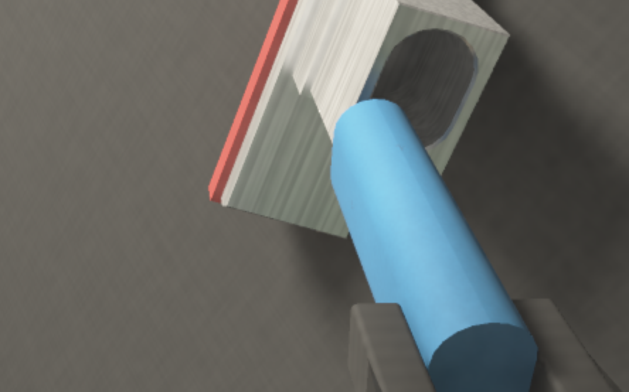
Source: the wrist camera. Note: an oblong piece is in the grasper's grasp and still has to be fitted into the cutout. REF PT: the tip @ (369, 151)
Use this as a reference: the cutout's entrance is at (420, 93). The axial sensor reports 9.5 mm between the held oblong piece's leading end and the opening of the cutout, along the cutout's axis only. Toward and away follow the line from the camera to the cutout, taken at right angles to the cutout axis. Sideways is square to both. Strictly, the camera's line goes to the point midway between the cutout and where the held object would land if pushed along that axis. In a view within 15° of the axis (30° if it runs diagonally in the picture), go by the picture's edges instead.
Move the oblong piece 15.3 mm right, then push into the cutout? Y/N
No. Swing the oblong piece's tail end 6 deg to the near side, pivoting on its tip. Turn it 19 deg clockwise, as seen from its tail end. Then make that move, and slide it straight in.
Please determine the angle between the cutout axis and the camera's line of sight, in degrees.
32
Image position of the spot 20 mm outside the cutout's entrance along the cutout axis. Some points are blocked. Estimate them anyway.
(454, 141)
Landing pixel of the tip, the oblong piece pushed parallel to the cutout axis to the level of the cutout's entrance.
(357, 128)
